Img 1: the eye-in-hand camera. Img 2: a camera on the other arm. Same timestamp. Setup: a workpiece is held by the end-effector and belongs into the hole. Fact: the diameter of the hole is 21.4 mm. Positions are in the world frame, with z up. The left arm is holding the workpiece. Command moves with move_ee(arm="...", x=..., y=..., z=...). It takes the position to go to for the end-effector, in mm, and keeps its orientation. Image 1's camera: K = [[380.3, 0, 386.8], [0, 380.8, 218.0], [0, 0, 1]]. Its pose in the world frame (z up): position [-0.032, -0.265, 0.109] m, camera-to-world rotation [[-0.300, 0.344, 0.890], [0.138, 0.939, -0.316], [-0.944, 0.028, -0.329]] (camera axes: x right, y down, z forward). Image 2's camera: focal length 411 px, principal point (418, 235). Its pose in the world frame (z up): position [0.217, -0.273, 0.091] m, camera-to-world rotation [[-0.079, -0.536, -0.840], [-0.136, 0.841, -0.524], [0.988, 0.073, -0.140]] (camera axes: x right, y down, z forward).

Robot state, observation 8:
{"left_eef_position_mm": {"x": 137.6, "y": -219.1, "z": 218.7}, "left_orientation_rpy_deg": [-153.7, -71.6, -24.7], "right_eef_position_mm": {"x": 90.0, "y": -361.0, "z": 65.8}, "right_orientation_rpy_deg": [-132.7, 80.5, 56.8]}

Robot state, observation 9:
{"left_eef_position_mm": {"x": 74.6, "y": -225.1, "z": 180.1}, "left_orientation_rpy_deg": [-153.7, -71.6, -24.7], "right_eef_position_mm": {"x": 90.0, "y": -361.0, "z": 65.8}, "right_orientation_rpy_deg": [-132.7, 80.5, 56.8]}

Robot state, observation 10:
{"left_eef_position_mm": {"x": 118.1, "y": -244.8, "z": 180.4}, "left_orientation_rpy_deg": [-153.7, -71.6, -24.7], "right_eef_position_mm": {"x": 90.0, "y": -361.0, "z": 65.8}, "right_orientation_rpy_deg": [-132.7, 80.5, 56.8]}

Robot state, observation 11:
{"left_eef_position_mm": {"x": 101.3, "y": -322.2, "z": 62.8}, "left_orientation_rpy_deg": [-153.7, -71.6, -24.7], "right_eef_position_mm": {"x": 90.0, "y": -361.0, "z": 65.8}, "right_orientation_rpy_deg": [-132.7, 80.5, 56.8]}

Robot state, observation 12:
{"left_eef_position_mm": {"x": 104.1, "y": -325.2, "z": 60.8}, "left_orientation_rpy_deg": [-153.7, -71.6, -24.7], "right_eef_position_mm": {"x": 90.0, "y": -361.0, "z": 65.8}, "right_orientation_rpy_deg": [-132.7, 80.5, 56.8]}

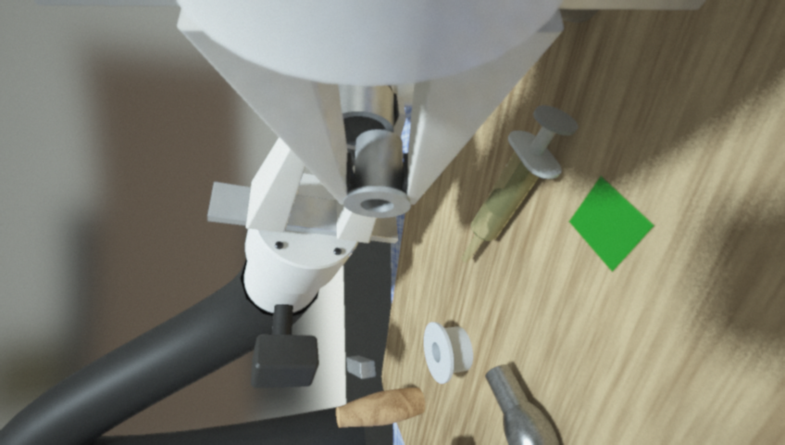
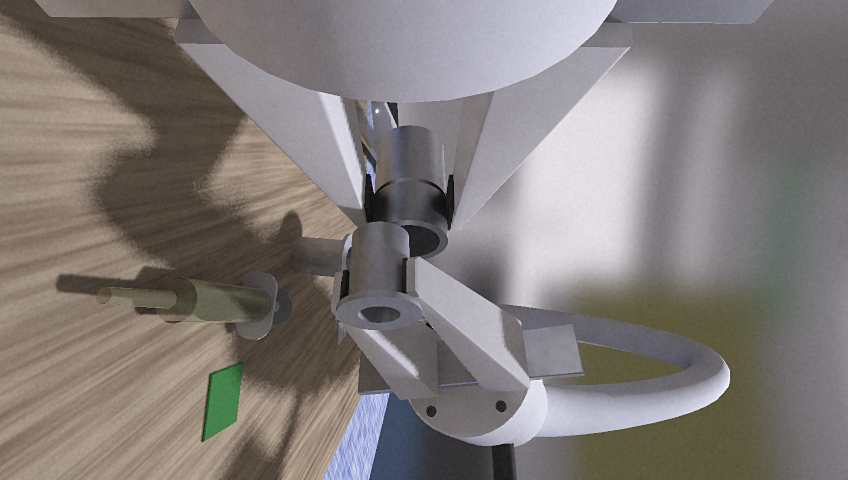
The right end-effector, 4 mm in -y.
move_ee(arm="right", x=90.0, y=-365.0, z=65.8)

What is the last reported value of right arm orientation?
[-132.7, 80.5, 56.8]

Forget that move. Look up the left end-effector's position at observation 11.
{"x": 101.3, "y": -322.2, "z": 62.8}
